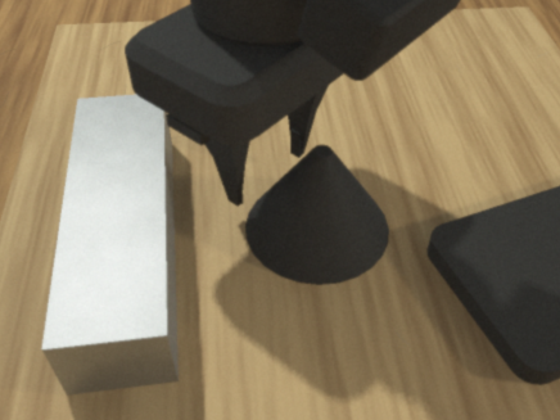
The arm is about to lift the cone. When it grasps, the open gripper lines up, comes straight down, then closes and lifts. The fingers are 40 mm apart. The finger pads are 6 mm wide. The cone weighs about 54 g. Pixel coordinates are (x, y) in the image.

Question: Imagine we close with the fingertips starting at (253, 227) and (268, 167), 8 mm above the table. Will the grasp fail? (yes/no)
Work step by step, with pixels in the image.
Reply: Way in: a finger hits the cone at (259, 225).
Answer: yes
